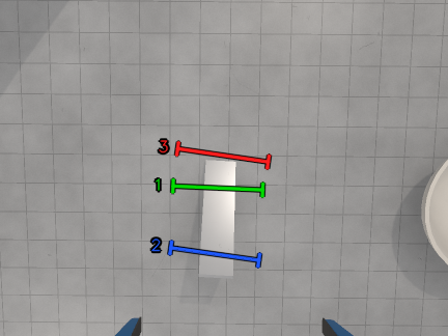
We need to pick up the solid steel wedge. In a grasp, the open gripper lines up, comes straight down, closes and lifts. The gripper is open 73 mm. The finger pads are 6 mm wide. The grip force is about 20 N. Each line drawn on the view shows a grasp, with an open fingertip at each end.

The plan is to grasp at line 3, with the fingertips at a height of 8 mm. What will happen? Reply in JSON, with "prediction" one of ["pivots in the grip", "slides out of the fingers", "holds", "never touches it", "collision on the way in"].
{"prediction": "never touches it"}
